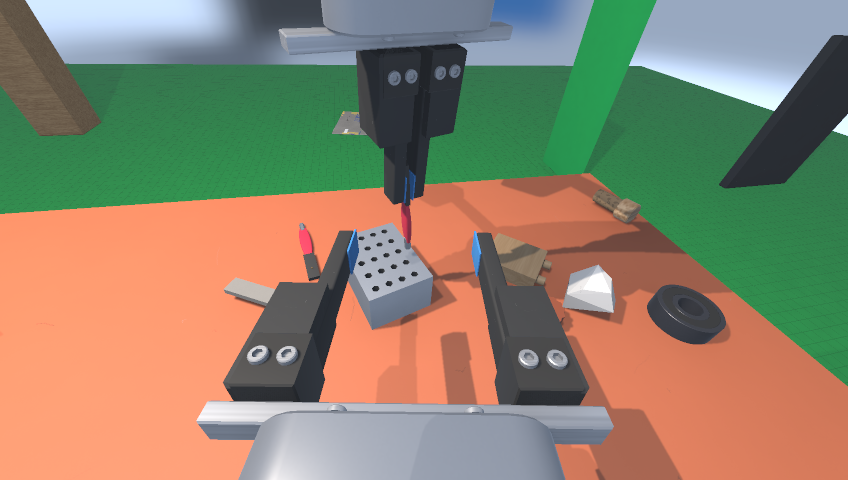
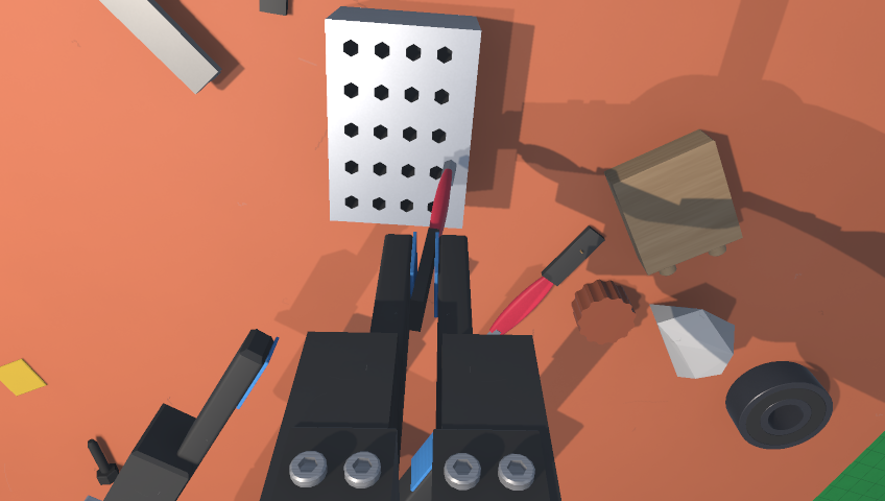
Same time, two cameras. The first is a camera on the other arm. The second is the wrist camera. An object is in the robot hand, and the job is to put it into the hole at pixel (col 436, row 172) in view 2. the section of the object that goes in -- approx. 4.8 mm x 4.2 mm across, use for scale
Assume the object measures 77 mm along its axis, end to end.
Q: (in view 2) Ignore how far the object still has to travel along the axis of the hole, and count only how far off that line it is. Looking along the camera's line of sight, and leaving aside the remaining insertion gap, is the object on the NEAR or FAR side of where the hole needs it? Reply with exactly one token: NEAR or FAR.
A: NEAR
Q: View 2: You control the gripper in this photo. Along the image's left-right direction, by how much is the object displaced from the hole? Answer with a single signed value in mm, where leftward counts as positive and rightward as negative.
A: -4.8 mm
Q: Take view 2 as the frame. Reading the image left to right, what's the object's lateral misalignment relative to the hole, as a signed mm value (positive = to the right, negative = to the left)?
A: +4.8 mm
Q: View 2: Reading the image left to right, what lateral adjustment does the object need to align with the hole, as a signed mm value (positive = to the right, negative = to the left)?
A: -4.8 mm
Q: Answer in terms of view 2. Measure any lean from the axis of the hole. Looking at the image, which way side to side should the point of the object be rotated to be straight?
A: Left
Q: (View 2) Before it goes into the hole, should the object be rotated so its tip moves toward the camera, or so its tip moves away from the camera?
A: It should be rotated so its tip moves away from the camera.
